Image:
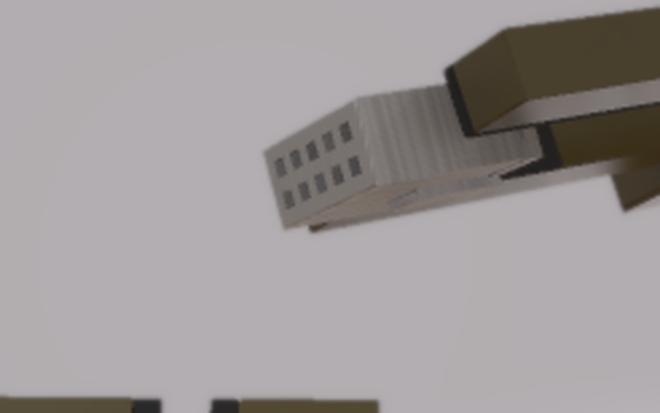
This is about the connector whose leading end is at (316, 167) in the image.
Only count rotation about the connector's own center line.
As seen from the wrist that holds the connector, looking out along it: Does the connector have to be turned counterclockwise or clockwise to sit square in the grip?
clockwise
